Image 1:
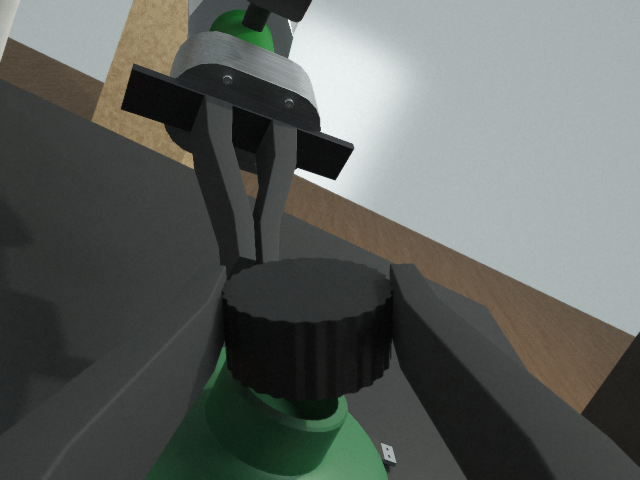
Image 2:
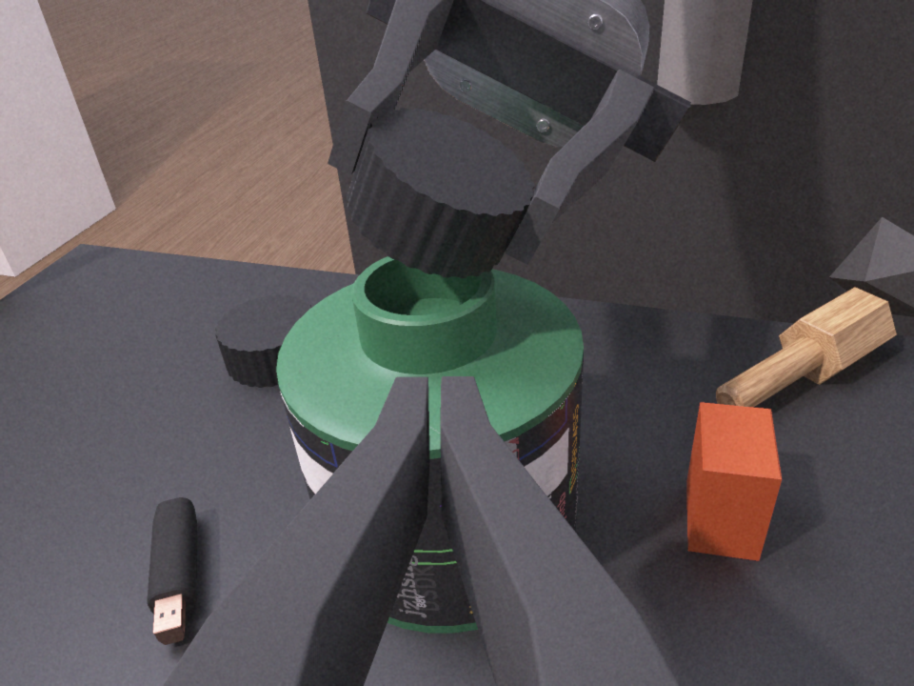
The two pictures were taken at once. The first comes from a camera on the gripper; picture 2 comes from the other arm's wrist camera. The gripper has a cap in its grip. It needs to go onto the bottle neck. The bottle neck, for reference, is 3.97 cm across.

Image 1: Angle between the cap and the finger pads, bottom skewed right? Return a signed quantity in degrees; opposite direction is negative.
0

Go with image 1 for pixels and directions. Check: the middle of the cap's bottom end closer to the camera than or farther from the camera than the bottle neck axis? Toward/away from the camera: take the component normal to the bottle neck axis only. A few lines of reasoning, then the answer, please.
Image 1: bottom at [309, 353], bottle neck at [289, 381]
Image 2: bottom at [427, 221], bottle neck at [422, 282]
Let g be the gap along the axis, d the offset away from image 1's camera, and s the offset to the right in image 1
s ≈ 1.3 mm
In image 1 it looks 9.0 mm out along the axis: 0.87 g + 0.5 d = 9.0
In image 2 it looks 16.2 mm out along the axis: 0.85 g - 0.43 d + 0.29 s = 16.2
Solving: g = 14.7 mm, d = -7.7 mm
So: Closer

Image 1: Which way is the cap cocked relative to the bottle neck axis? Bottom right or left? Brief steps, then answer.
Bottom at [309, 353]
20 mm back along its center line: [307, 286]
If it were straight, that would be at [340, 293]
The difference has a component of 32.2 px left
At about 3.76 px/mm, that's 32.2 / 3.76 = 8.6 mm
Its top leans asin(8.6 / 20) = 25° that way, so its bottom points right
So: Right

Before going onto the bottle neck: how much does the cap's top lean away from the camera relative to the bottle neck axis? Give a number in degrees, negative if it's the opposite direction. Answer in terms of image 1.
-6
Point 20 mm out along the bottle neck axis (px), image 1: [318, 326]
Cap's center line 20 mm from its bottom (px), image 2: [453, 159]
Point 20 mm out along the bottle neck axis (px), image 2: [415, 216]
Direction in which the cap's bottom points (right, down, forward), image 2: [-0.36, 0.67, 0.64]
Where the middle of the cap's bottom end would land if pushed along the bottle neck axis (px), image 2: [432, 268]
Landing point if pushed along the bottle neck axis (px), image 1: [286, 395]
